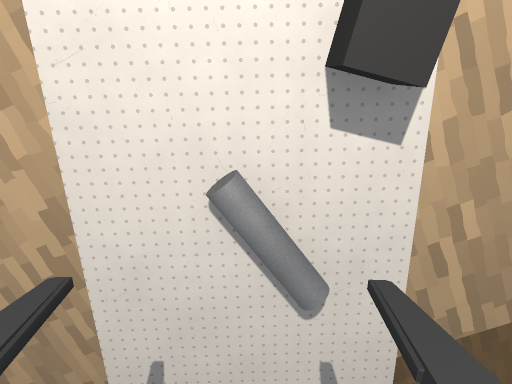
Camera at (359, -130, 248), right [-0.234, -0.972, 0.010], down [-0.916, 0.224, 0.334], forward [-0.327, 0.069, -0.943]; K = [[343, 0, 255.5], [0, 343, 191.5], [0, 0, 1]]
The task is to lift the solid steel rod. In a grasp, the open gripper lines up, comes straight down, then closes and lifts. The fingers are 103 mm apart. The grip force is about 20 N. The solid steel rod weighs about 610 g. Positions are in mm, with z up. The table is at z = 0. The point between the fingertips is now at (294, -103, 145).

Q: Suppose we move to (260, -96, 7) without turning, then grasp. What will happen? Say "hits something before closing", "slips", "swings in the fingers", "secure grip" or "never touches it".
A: swings in the fingers
